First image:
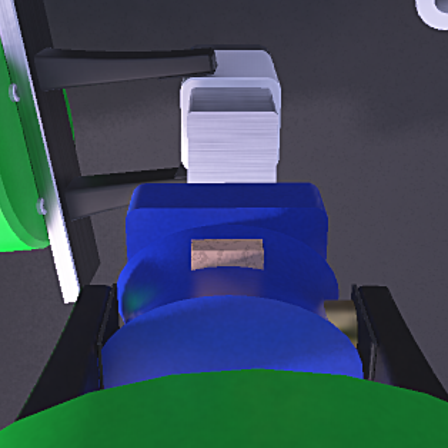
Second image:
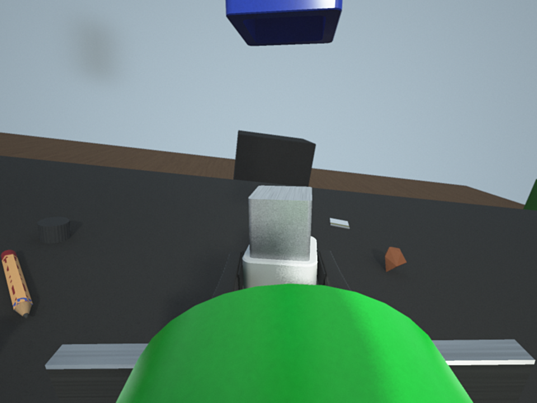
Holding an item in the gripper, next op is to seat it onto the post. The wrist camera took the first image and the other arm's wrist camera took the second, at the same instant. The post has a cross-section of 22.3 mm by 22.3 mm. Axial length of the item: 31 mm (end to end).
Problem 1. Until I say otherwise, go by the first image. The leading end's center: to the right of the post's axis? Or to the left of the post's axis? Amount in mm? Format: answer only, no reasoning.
2 mm left

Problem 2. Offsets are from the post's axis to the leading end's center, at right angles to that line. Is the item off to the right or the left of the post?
It's off to the left.

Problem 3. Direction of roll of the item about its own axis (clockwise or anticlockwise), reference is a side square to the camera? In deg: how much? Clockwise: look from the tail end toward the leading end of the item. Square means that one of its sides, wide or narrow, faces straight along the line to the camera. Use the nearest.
1° clockwise

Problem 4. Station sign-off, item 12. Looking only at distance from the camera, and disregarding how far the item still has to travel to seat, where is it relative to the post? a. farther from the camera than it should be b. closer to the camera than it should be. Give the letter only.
a

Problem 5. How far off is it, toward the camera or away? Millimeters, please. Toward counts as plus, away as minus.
-1 mm
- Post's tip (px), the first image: (232, 154)
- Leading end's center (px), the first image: (226, 265)
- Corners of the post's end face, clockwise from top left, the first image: (186, 111), (278, 111), (275, 195), (188, 195)
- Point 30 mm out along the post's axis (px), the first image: (234, 204)
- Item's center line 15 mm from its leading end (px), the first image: (227, 312)
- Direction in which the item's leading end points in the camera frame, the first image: [0.00, -0.35, 0.93]
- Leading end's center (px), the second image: (286, 31)
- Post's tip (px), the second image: (282, 192)
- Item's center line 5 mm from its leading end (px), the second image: (286, 13)
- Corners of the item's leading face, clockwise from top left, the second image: (223, 14), (343, 8), (332, 43), (248, 46)
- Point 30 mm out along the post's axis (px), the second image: (283, 109)
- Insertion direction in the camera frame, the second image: [0.00, 0.97, 0.26]
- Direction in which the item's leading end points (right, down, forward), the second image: [0.00, 0.96, 0.26]
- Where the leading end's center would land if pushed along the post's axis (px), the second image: (284, 193)
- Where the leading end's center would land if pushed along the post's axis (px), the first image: (224, 158)
